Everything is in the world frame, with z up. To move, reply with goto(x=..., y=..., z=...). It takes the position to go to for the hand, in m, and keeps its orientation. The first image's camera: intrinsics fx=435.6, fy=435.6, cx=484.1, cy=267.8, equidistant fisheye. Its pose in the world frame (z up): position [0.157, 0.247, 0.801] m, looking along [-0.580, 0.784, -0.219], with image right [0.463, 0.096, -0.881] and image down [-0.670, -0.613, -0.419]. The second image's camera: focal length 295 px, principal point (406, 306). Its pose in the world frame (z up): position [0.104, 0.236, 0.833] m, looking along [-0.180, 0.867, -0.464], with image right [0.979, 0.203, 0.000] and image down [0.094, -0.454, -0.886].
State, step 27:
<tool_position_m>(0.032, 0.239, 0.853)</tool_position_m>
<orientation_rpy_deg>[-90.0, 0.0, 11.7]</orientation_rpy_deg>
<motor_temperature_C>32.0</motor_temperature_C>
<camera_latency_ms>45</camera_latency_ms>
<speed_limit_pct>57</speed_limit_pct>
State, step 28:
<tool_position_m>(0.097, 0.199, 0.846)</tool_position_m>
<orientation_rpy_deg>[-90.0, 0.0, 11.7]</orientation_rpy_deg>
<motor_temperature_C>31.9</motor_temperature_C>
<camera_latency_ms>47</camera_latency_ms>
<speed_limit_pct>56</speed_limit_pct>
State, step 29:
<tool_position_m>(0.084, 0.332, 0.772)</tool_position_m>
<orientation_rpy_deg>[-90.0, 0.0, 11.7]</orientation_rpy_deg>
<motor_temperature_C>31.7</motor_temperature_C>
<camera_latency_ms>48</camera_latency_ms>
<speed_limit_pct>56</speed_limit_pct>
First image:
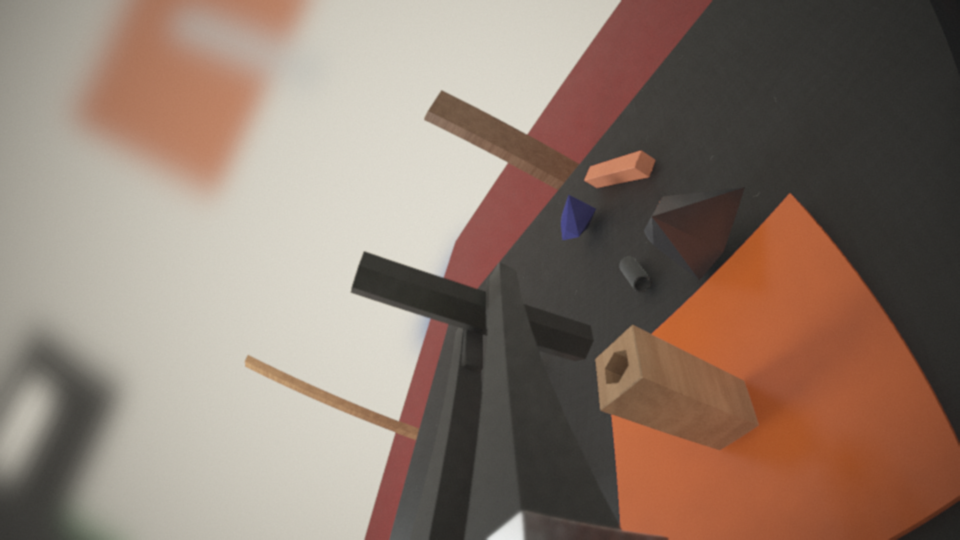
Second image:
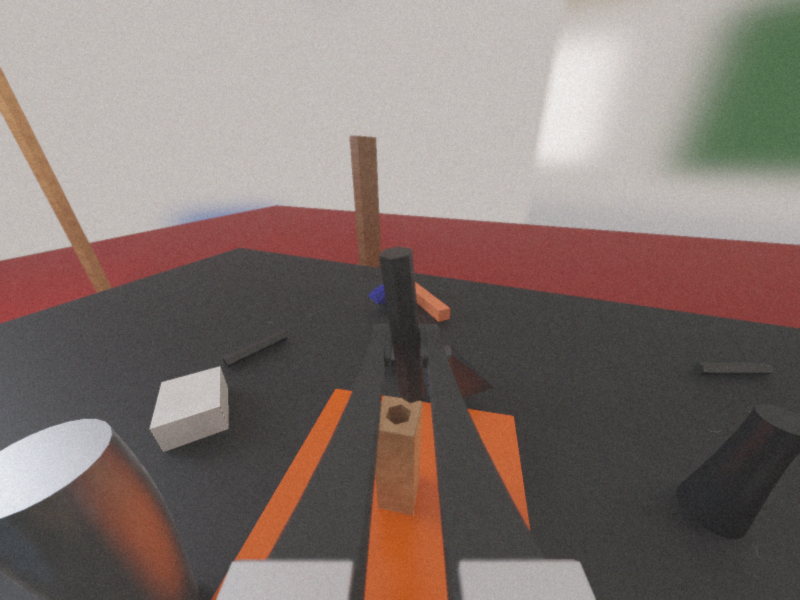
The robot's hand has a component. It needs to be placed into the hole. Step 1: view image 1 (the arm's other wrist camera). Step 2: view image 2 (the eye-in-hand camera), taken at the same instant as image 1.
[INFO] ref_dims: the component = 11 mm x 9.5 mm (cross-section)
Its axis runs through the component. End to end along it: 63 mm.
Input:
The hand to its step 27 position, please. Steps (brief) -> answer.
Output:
Now at (0.084, 0.332, 0.772)
Move by (-0.052, -0.093, 0.081)
x: 0.084 - 0.052 = 0.032
y: 0.332 - 0.093 = 0.239
z: 0.772 + 0.081 = 0.853
Final answer: goto(x=0.032, y=0.239, z=0.853)

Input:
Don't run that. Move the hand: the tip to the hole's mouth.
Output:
goto(x=0.077, y=0.337, z=0.753)
